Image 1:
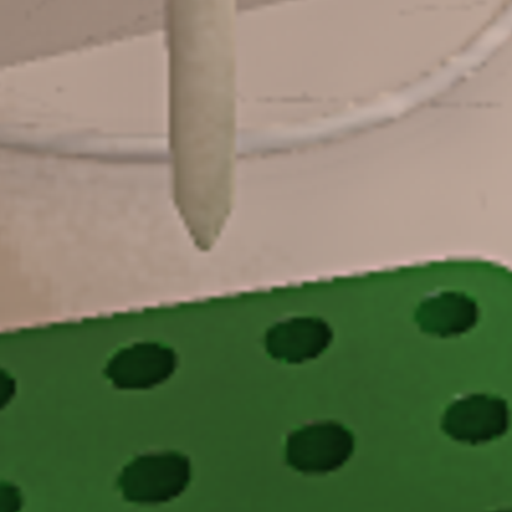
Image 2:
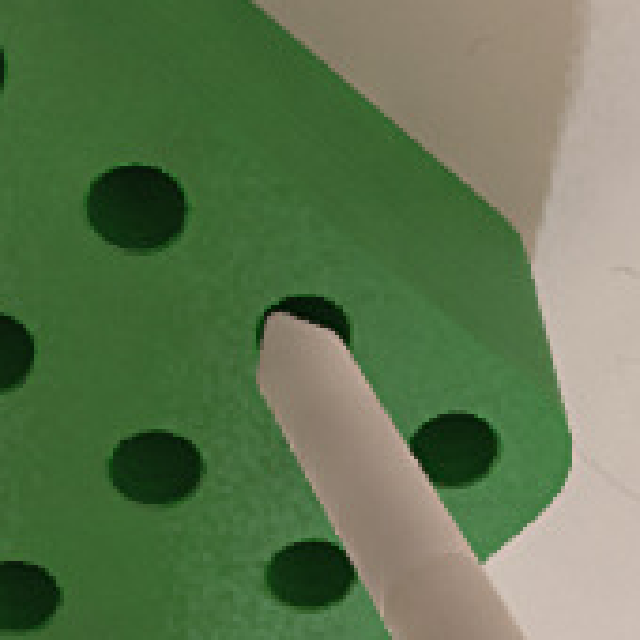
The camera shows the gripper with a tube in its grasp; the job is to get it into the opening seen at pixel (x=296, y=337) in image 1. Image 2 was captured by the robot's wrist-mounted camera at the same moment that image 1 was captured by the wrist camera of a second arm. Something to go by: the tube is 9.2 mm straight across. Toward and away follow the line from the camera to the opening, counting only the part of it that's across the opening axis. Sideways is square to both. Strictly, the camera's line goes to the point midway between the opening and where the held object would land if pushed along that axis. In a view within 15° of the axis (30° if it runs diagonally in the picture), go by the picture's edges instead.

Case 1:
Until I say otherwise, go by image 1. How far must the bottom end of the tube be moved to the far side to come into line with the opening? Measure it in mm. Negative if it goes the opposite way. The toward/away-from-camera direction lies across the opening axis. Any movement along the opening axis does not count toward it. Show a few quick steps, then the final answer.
Image 1: tip at (204, 246), opening at (296, 337)
Image 2: tip at (276, 322), opening at (303, 336)
Let g be the gap along the axis, d the offset away from image 1's camera, and s the offset to the right in image 1
s ≈ -9.9 mm
In image 1 it looks 15.9 mm out along the axis: 0.74 g + 0.67 d + 0.02 s = 15.9
In image 2 it looks -1.6 mm out along the axis: 0.54 g - 0.63 d + 0.56 s = -1.6
Solving: g = 15.4 mm, d = 7.0 mm
=> -7.0

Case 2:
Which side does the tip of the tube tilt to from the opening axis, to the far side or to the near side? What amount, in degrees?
10 deg to the near side

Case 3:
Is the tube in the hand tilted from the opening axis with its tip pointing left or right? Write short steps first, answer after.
Tip at (204, 246)
30 mm back along its center line: (202, 54)
If it were straight, that would be at (153, 76)
The difference has a component of 52.3 px right
At about 7.39 px/mm, that's 52.3 / 7.39 = 7.1 mm
Its tail end leans asin(7.1 / 30) = 14° that way, so its tip points left
=> left
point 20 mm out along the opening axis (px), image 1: (271, 239)
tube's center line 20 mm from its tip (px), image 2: (340, 434)
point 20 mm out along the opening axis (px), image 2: (306, 442)
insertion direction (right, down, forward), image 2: [-0.18, -0.44, 0.88]
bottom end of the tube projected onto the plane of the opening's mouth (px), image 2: (276, 247)
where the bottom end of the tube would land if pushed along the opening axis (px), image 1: (226, 321)
